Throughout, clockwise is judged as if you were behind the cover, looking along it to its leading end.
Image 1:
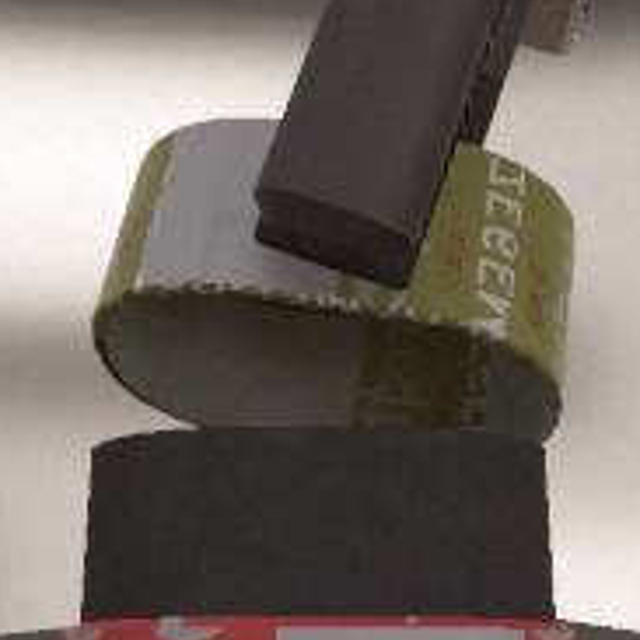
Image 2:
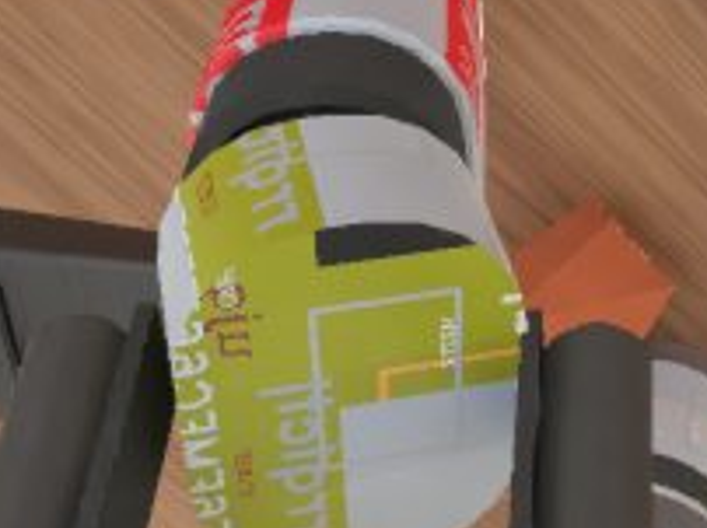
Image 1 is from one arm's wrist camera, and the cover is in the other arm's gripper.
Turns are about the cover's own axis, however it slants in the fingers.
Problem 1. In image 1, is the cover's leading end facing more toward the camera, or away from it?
toward
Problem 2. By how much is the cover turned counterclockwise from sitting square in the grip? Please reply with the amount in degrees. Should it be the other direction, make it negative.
-2
